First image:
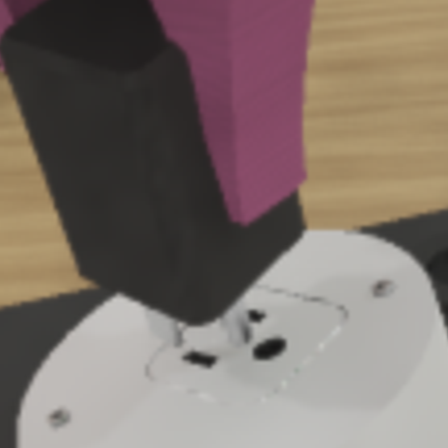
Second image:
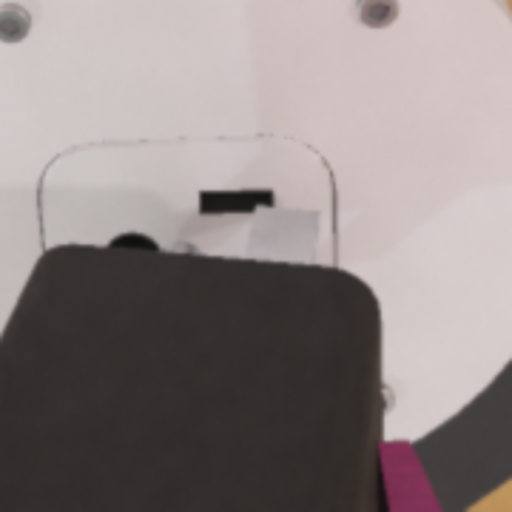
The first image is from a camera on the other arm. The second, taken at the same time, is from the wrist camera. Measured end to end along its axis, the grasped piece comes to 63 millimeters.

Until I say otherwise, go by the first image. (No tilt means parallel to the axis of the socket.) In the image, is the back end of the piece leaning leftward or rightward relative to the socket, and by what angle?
Rightward, 5°
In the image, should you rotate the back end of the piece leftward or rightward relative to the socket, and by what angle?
Leftward, 5°
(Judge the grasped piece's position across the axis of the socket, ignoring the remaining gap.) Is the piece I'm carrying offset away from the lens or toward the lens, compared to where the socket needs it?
It's offset away from the lens.
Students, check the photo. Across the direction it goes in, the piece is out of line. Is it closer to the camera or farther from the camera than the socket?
Farther
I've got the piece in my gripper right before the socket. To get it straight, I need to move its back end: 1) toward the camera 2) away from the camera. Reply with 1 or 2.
2
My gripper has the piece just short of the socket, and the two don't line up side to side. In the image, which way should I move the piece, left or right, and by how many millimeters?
Right, 4 mm
